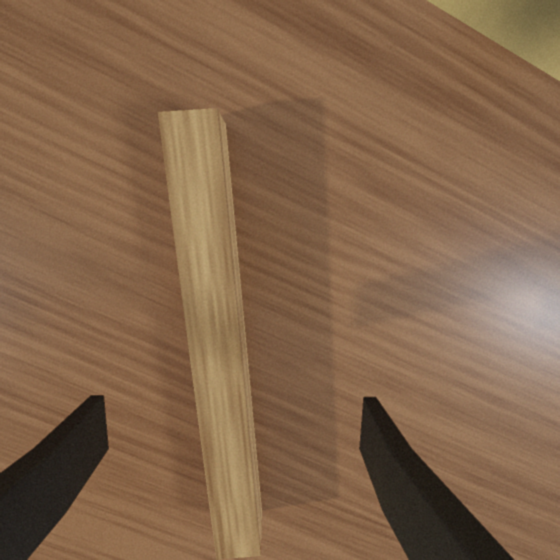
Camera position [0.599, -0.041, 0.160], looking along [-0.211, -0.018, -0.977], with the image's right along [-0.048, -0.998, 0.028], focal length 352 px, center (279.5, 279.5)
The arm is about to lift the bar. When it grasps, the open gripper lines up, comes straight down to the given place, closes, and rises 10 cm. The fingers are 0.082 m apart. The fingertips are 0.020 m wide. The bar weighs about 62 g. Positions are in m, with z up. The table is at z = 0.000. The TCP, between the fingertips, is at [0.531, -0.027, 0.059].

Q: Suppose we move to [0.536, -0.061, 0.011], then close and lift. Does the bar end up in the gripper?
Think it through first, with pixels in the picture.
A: Open fingertips: [229, 344] and [410, 345]
Their height above the table: 0.011 m
Way in: a finger hits the bar at [214, 335].
Answer: No.

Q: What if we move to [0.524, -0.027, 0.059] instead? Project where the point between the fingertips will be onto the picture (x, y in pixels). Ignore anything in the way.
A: [236, 440]

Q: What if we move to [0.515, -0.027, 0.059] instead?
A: [238, 464]
